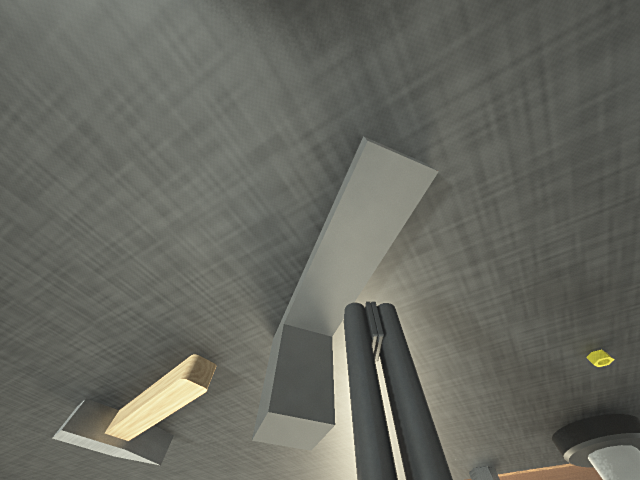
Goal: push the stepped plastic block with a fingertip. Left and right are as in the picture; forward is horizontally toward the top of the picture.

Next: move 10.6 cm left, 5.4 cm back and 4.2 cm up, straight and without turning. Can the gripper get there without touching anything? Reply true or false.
true

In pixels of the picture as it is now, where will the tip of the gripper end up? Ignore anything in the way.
(138, 466)

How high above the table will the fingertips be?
9.0 cm

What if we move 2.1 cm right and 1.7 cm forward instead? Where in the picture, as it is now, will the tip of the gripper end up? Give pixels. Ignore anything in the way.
(418, 289)

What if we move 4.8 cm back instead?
(360, 370)

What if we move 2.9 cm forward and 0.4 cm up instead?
(377, 274)

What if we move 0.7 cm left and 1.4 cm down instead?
(350, 293)

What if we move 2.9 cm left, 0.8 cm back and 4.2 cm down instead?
(312, 272)

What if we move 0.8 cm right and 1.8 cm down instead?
(377, 289)

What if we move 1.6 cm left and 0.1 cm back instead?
(336, 316)
